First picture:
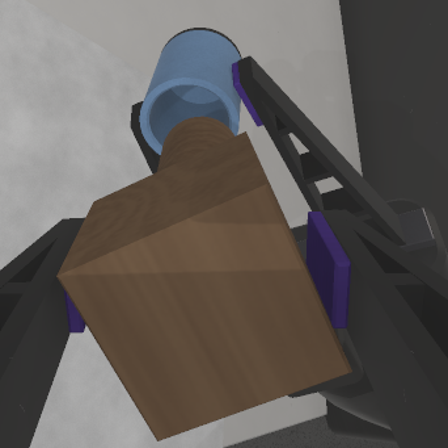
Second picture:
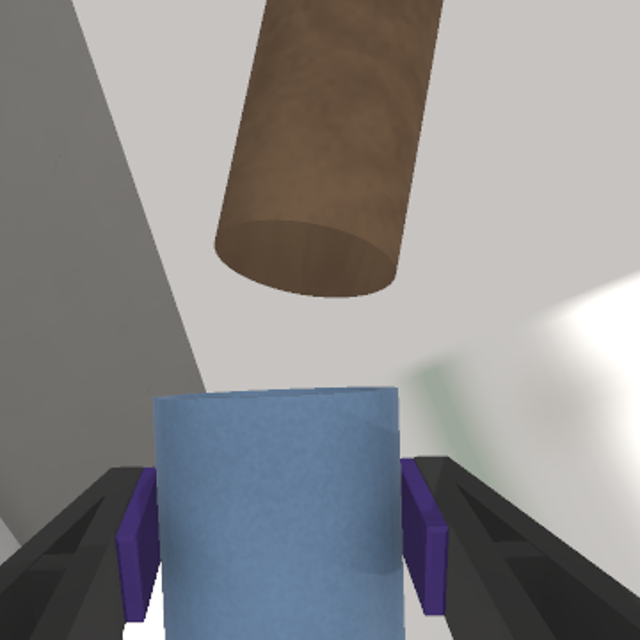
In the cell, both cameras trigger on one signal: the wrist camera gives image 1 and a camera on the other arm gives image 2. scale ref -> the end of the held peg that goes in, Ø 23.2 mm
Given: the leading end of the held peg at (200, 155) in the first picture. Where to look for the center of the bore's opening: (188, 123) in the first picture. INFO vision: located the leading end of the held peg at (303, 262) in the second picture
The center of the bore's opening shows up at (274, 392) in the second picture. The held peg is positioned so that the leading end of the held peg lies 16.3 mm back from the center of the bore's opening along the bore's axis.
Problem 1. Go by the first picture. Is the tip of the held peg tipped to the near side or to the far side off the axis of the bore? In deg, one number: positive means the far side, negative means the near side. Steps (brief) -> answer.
Tip at (200, 155)
50 mm back along its center line: (202, 217)
If it were straight, that would be at (180, 277)
The difference has a component of 53.9 px to the near side
At about 3.33 px/mm, that's 53.9 / 3.33 = 16.2 mm
Its tail end leans asin(16.2 / 50) = 19° that way, so its tip points to the far side
=> 19
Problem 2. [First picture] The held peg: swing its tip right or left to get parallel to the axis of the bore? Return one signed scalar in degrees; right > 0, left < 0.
3
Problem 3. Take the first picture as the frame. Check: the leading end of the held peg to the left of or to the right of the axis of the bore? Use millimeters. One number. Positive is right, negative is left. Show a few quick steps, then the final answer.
Tip at (200, 155), bore at (188, 123)
Gap along the axis ≈ 16.3 mm
Pushed straight in, it lands at (205, 127)
Its miss has a component of 16.8 px right
Scale that way ≈ 3.11 px/mm
Offset = 16.8 / 3.11 = 5.4 mm
=> 5.4
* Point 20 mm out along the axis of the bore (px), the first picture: (181, 158)
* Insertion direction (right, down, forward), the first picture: [0.14, -0.60, 0.78]
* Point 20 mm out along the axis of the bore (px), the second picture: (268, 239)
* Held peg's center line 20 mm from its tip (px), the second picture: (331, 120)
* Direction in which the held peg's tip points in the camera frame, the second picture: [-0.20, 0.97, -0.16]
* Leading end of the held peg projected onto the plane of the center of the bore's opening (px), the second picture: (308, 391)
